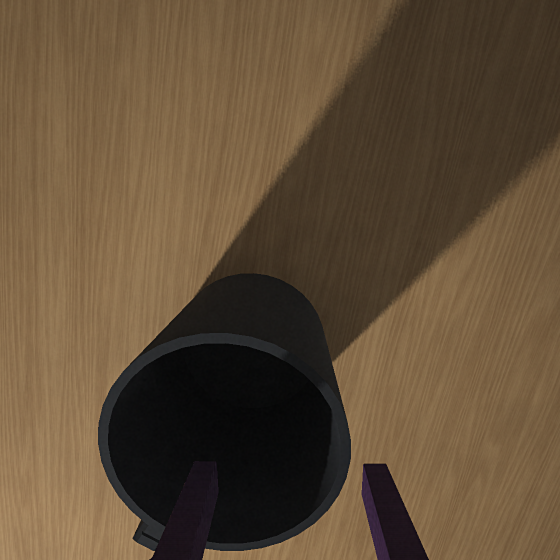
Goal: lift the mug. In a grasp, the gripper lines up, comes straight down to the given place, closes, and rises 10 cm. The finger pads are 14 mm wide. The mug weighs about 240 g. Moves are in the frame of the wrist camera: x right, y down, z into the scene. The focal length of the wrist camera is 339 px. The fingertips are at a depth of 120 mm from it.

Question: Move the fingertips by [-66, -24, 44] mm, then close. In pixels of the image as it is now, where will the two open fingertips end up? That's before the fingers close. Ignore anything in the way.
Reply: [97, 375] and [201, 375]

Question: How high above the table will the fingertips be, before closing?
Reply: 41 mm

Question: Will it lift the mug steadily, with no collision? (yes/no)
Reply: yes
